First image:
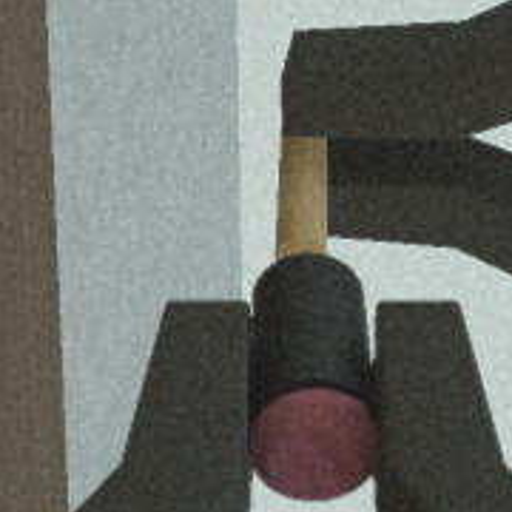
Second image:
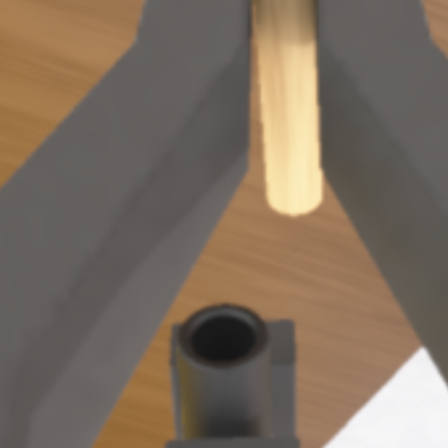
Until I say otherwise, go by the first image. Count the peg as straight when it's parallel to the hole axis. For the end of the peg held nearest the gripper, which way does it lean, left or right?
right

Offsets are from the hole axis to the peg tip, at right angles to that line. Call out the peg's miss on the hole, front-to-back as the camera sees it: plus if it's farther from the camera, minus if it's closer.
+10.2 mm

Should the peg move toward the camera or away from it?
toward

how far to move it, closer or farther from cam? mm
closer, 10.2 mm

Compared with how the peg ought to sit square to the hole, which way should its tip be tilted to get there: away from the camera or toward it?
Toward it

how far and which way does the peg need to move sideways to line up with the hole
0.7 mm right
